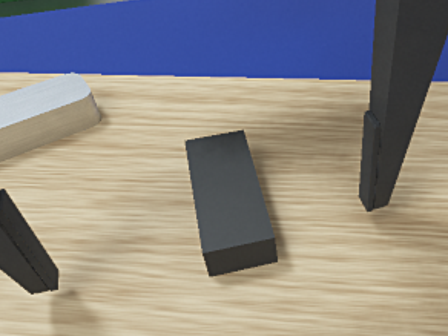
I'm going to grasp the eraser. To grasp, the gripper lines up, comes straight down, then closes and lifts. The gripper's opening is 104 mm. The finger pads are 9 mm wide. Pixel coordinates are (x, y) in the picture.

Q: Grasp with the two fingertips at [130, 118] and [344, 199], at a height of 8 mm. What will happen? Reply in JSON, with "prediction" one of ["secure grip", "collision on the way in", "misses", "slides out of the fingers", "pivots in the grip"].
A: {"prediction": "slides out of the fingers"}
